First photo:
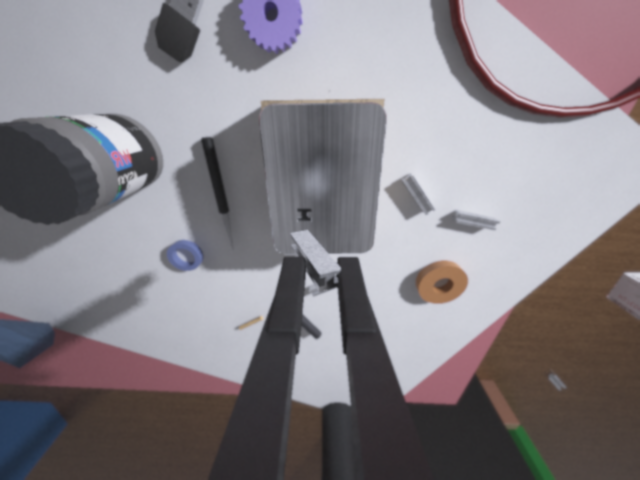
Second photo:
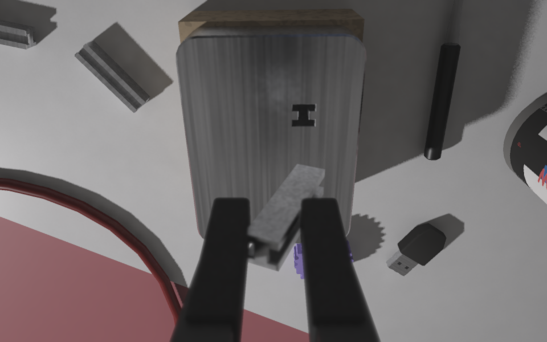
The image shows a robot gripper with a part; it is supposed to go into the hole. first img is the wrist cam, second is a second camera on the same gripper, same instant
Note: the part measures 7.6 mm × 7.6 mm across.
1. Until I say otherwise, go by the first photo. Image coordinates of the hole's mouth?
(304, 215)
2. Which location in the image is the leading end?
(299, 239)
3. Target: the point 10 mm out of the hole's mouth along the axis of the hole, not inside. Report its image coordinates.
(303, 222)
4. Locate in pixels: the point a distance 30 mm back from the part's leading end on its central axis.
(327, 277)
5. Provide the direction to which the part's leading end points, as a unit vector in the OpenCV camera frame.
[-0.38, -0.42, 0.82]
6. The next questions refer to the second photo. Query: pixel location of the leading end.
(310, 178)
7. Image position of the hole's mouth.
(303, 115)
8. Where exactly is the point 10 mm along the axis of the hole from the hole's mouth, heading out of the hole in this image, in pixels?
(305, 127)
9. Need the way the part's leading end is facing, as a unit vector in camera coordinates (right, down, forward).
[0.39, -0.46, 0.79]
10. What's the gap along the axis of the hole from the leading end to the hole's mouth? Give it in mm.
35.4 mm
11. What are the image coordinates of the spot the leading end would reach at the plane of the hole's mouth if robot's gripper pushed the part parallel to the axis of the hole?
(303, 126)
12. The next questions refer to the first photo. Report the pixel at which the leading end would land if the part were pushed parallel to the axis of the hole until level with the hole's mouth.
(304, 208)
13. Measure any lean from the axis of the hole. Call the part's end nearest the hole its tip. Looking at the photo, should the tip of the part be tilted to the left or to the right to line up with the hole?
To the right.
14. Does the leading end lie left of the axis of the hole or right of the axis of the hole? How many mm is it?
left, 0.7 mm
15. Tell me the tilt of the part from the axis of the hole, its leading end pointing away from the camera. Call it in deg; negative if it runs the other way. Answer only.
6
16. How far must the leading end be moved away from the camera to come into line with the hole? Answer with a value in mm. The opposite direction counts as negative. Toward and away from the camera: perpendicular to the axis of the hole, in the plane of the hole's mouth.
4.0
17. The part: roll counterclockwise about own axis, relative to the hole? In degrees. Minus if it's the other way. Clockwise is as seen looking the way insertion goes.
-1
